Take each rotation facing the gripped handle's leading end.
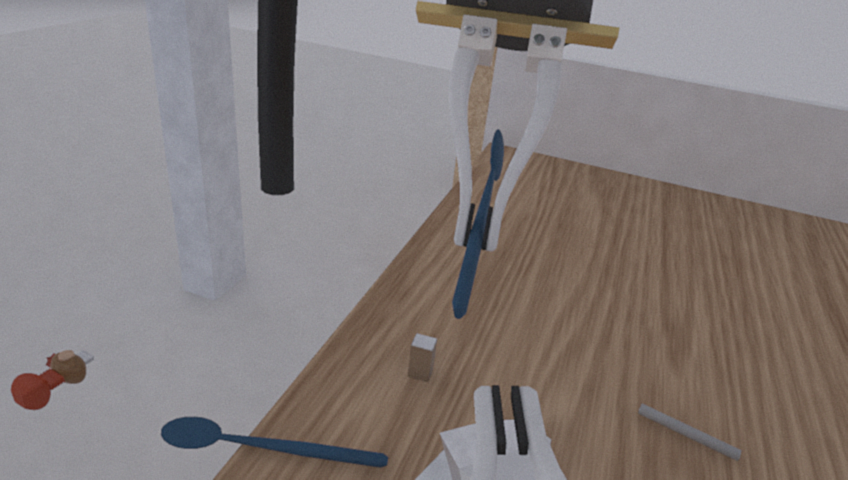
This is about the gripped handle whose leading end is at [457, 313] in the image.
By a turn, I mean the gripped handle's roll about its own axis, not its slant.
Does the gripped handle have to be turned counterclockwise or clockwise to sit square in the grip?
clockwise

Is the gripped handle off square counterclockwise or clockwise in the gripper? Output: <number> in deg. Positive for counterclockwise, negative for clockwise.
13

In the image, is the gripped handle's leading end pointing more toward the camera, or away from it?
toward
